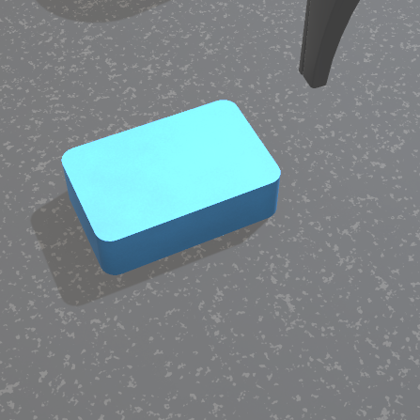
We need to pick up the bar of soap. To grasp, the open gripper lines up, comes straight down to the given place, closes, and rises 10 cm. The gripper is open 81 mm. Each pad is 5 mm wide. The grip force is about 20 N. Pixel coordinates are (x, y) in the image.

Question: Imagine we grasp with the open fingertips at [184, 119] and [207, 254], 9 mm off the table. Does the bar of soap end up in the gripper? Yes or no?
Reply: Yes
